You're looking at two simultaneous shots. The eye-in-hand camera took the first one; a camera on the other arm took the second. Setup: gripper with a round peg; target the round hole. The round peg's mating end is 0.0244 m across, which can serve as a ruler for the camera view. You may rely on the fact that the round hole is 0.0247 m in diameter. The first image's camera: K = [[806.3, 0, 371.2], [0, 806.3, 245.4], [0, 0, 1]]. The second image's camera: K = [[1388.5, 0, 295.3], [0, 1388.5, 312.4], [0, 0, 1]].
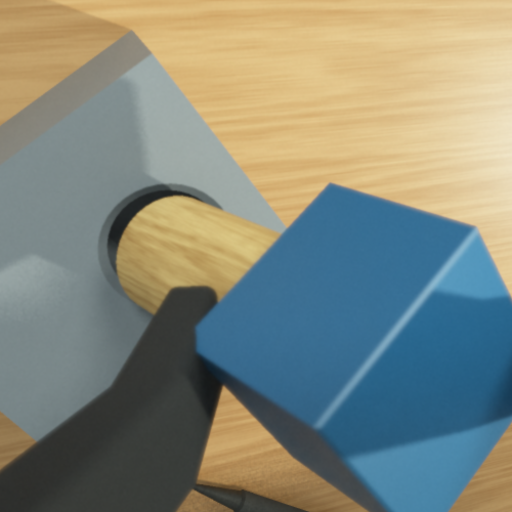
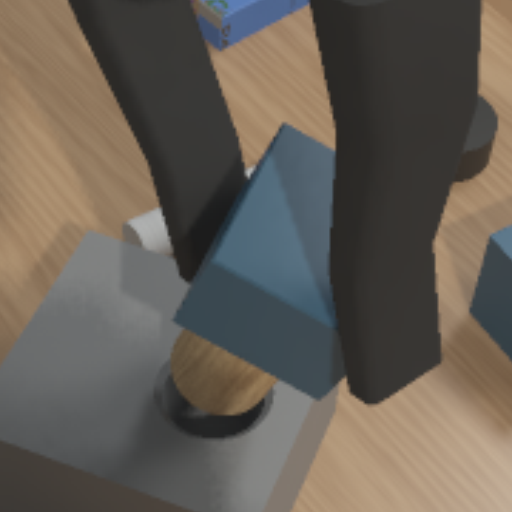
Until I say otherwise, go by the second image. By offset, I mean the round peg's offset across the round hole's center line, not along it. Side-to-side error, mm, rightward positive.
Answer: 1.4 mm

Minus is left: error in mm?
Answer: 1.4 mm

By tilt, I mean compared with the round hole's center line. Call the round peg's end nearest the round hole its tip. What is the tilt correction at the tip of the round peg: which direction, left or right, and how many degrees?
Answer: Right, 14°

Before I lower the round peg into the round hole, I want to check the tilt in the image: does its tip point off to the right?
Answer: No

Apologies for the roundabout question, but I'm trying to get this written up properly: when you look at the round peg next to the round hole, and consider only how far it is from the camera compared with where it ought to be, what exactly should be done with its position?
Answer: Move it closer to the camera

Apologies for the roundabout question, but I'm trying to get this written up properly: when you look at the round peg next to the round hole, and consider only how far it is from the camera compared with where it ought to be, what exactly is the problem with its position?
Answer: It's too far from the camera

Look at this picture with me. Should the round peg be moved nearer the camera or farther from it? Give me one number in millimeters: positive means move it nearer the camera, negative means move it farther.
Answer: +1.1 mm

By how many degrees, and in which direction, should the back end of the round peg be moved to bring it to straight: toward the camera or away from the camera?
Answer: 16°, away from the camera

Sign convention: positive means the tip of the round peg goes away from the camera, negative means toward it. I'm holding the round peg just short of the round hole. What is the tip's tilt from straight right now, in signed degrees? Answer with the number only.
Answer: 16
